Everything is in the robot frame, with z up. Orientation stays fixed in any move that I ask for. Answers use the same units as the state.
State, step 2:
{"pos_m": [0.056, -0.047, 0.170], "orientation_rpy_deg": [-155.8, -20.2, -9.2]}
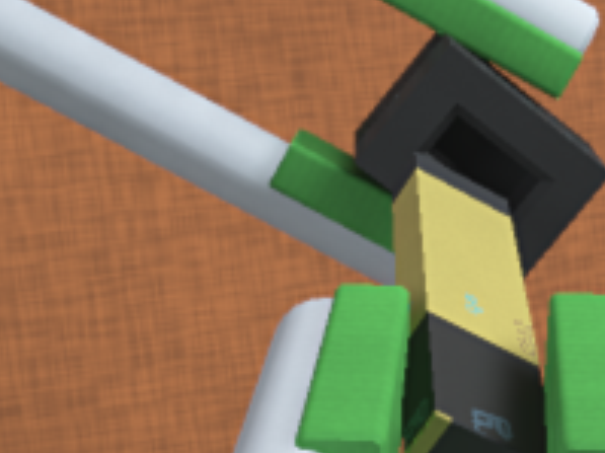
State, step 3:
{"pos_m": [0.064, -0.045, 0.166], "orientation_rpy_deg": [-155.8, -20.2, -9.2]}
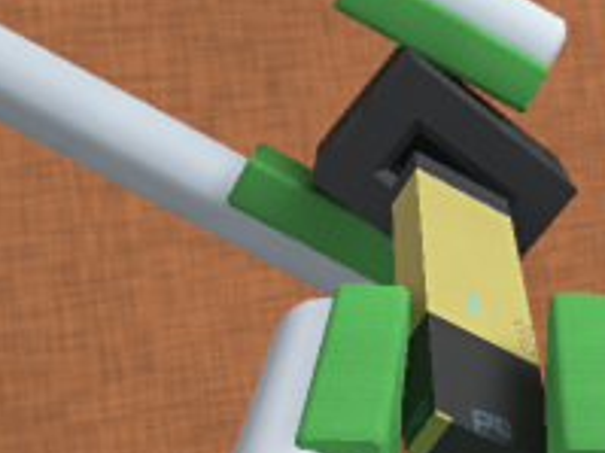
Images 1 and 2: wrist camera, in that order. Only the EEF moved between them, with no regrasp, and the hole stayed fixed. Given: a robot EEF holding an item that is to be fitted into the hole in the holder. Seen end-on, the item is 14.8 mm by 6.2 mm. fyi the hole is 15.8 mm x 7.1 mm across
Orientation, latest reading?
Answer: [-155.8, -20.2, -9.2]
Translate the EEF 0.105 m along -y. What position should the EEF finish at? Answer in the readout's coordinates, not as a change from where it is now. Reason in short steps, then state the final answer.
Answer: Now at [0.064, -0.045, 0.166]
Move by [0.000, -0.105, 0.000]
x: 0.064 + 0.000 = 0.064
y: -0.045 - 0.105 = -0.150
z: 0.166 + 0.000 = 0.166
Answer: [0.064, -0.150, 0.166]
